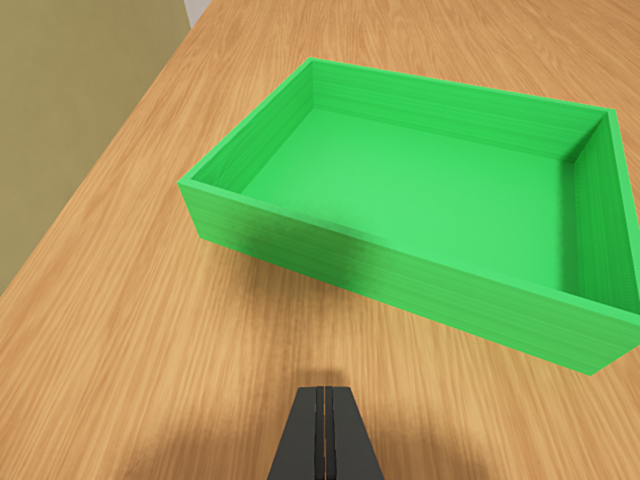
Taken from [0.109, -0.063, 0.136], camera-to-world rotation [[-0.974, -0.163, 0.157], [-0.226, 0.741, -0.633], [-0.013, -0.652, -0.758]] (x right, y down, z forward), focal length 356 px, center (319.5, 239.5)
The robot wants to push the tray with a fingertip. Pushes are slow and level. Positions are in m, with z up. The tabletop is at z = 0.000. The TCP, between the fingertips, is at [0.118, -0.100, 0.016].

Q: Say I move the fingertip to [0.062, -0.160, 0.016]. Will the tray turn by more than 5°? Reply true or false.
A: true
